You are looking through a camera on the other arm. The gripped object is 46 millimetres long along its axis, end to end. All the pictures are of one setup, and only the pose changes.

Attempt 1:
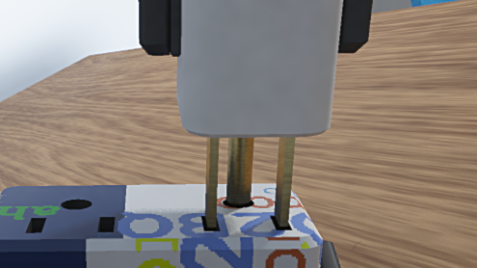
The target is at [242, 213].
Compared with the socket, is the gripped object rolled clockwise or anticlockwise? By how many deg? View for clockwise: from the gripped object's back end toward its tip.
0 deg
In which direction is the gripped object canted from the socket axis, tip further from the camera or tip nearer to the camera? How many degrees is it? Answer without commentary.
0 deg
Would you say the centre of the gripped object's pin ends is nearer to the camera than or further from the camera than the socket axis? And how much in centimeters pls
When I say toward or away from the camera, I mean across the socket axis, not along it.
0.00 cm
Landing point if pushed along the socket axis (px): [242, 213]

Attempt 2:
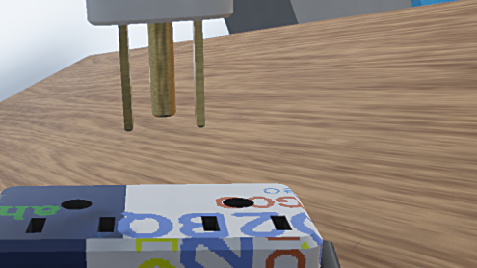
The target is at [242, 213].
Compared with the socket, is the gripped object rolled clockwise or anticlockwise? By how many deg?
1 deg clockwise
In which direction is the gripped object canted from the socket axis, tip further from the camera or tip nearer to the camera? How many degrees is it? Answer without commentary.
2 deg nearer
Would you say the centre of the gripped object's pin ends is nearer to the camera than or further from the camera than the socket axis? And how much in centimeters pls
0.60 cm further
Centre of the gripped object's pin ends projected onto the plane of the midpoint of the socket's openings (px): [164, 201]

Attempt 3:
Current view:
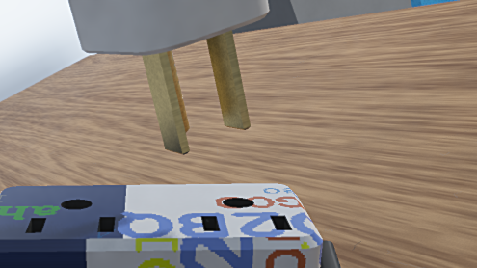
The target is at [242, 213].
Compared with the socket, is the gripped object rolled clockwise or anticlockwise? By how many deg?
27 deg anticlockwise
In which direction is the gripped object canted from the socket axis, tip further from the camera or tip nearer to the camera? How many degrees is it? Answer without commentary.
2 deg further
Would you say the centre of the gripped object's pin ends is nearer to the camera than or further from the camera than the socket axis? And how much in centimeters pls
0.20 cm further
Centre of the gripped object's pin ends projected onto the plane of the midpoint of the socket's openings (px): [192, 208]
